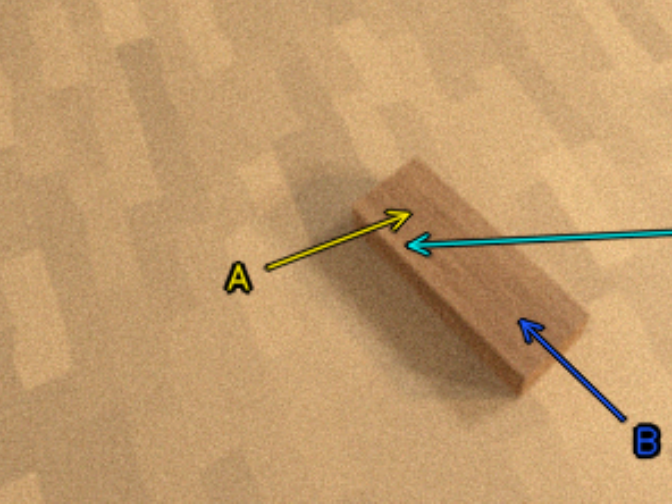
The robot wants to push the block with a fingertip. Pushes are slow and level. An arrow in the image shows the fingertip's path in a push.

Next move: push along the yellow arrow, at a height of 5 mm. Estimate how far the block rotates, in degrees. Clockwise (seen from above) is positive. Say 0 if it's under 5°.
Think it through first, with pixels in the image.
The push goes from (268, 267) to (407, 214).
In the image, it goes mostly right.
The center of mass is at (464, 269).
The push's line passes above the center of mass.
Pushing right, above the center of mass, turns it clockwise.
Answer: 28
